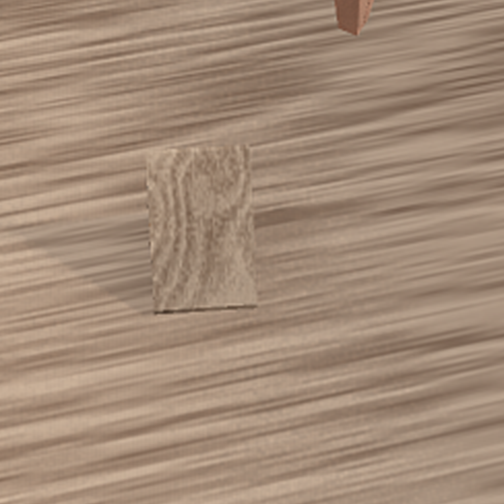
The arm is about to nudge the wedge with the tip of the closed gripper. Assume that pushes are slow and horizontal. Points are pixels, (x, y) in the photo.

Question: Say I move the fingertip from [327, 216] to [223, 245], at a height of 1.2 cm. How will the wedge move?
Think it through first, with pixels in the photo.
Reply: In the photo, it goes mostly left.
The center of mass is at [200, 224]. Projected to the push's height, it's at [200, 229].
The push's line passes below the center of mass.
Pushing left, below the center of mass, turns it clockwise.
Answer: It slides, and turns clockwise by about 30° (seen from above).
